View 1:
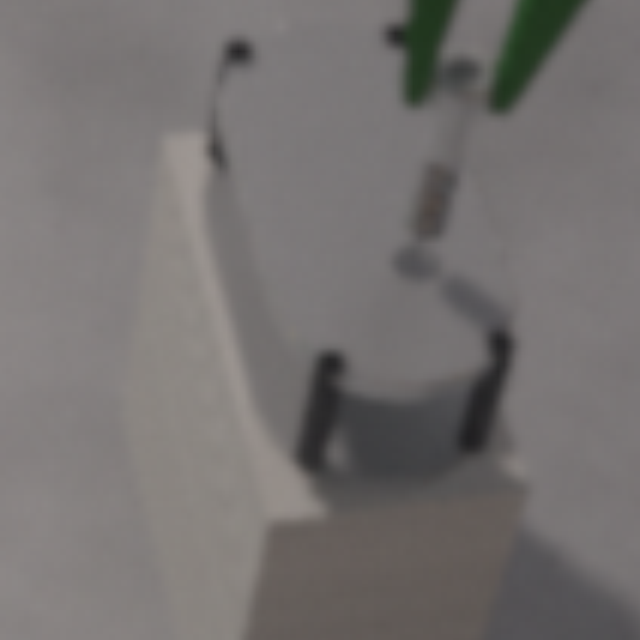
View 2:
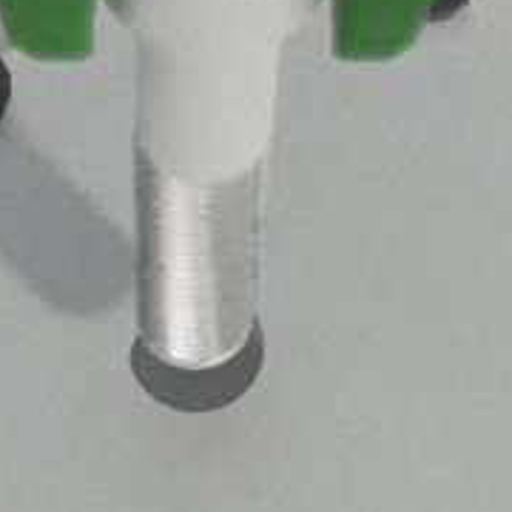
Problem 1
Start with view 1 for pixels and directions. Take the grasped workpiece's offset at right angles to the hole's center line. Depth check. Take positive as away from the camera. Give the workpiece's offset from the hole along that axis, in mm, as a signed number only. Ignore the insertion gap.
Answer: +0.7

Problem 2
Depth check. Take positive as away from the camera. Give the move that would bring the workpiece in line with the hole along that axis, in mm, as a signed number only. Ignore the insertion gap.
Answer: -0.7

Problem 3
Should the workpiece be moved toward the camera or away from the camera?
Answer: toward the camera

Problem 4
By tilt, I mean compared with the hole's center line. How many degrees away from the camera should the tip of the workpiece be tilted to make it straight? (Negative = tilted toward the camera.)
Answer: -6°
